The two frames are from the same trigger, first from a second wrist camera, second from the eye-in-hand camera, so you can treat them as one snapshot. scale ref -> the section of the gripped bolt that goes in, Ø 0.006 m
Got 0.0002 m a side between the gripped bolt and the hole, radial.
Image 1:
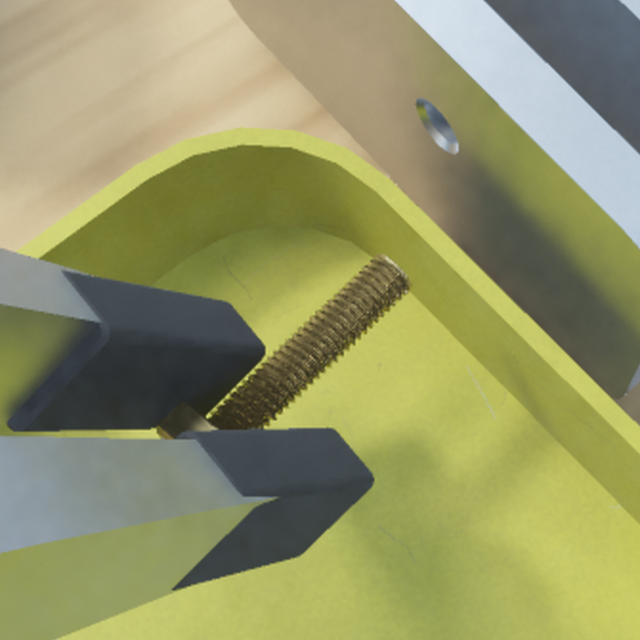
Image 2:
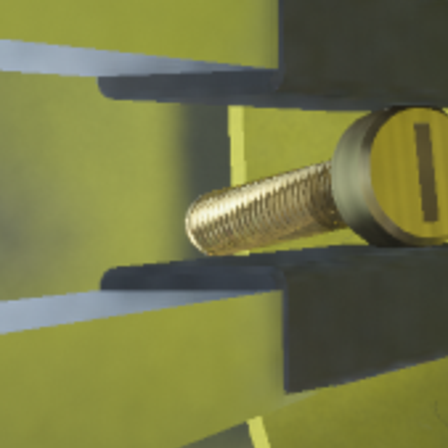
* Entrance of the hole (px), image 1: [437, 126]
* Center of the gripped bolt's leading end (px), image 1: [394, 271]
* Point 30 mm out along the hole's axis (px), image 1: [240, 270]
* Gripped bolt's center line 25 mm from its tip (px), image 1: [238, 420]
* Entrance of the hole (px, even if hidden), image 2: [124, 345]
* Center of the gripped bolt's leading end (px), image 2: [215, 224]
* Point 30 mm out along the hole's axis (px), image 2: [295, 355]
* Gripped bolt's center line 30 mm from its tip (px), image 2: [410, 176]
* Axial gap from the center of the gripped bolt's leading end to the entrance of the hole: 16.4 mm
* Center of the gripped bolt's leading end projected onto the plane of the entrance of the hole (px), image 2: [128, 228]
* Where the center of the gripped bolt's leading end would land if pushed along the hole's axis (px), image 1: [498, 191]
